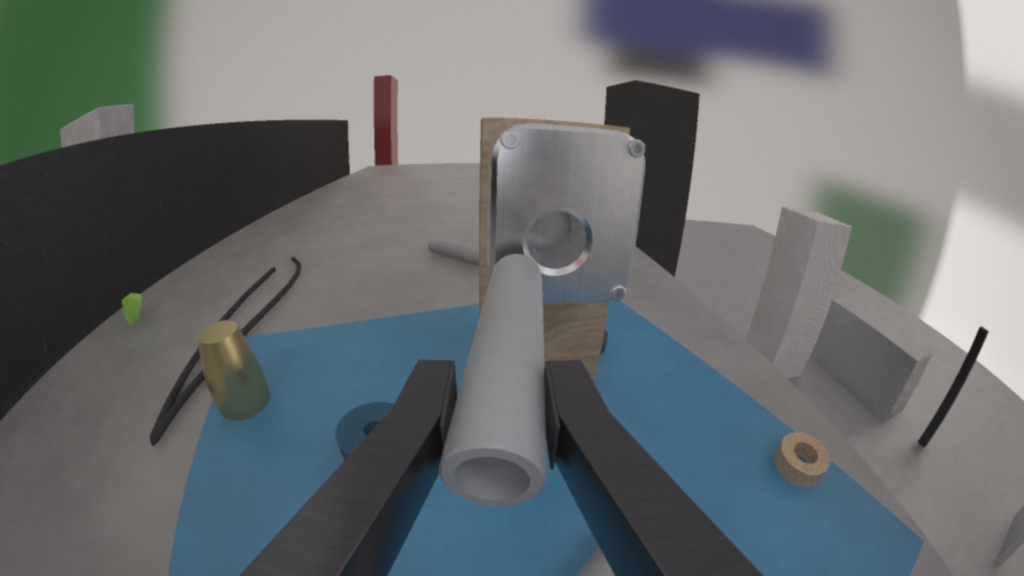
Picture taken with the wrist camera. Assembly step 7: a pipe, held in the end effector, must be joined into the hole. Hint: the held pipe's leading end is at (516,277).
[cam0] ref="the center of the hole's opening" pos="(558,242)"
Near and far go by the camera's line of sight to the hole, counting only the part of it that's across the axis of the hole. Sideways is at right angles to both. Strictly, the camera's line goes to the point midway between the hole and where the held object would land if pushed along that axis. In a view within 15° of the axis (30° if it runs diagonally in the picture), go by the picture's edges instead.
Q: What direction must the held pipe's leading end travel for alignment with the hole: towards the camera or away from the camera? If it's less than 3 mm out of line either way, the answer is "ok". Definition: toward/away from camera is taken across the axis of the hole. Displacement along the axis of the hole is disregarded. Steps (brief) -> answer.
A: Tip at (516,277), hole at (558,242)
Gap along the axis ≈ 6.4 mm
Pushed straight in, it lands at (514,270)
Its miss has a component of 4.7 px away from the camera
Scale that way ≈ 2.66 px/mm
Offset = 4.7 / 2.66 = 1.8 mm
Final answer: ok
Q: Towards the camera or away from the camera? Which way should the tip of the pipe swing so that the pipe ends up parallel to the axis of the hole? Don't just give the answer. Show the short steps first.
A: Tip at (516,277)
50 mm back along its center line: (505,367)
If it were straight, that would be at (546,367)
The difference has a component of 15.5 px towards the camera
At about 3.71 px/mm, that's 15.5 / 3.71 = 4.2 mm
Its back end leans asin(4.2 / 50) = 5° that way, so its tip points away from the camera
Final answer: towards
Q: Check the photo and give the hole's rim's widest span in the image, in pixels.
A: 61 px
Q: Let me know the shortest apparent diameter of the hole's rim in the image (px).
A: 57 px
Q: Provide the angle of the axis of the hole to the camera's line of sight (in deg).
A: 22°
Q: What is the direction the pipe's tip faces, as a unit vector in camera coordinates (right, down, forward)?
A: [0.06, -0.41, 0.91]
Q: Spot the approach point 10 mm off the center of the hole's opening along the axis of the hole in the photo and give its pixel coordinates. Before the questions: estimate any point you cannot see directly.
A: (565,251)
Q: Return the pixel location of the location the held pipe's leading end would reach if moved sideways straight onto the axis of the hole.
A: (562,248)
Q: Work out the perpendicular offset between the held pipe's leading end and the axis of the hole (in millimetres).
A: 18.2 mm
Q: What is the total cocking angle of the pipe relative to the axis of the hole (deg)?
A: 10°
